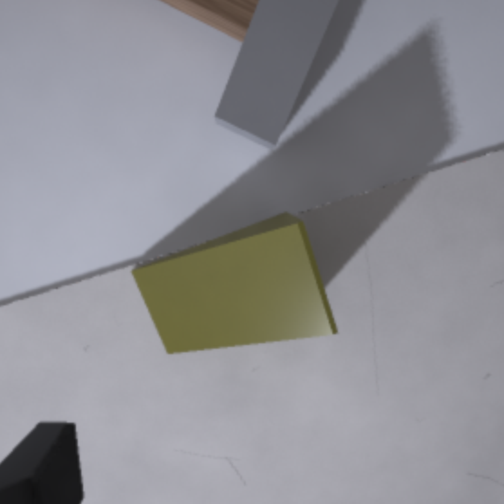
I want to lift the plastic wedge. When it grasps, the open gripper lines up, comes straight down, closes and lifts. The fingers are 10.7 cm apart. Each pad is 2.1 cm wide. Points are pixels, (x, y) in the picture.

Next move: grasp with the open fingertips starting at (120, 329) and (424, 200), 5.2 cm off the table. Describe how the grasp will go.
The fingers miss it, and close on air.
